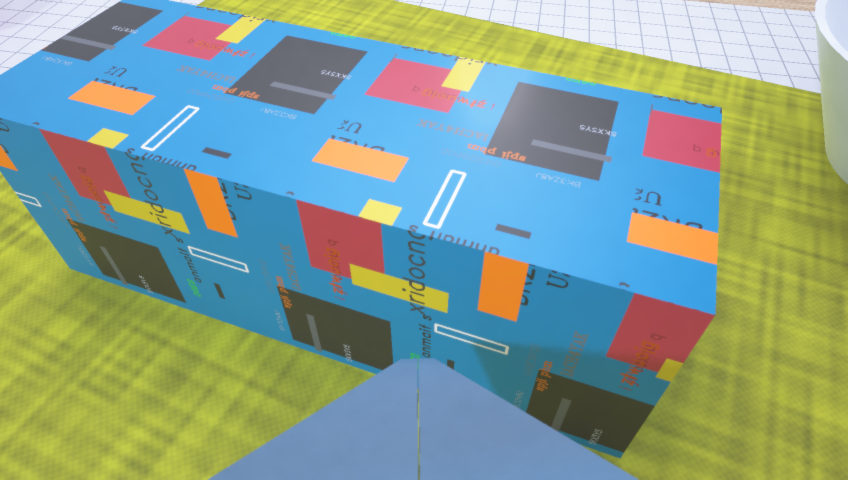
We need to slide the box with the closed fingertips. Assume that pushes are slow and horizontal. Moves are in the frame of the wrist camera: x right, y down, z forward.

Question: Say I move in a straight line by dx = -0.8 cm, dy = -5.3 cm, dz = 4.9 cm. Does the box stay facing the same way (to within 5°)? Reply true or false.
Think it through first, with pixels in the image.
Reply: The push goes from (418, 395) to (394, 177).
In the image, it goes mostly up.
The center of mass is at (349, 199). Projected to the push's height, it's at (345, 171).
The push's line passes right of the center of mass.
Pushing up, right of the center of mass, turns it counterclockwise.
Answer: false
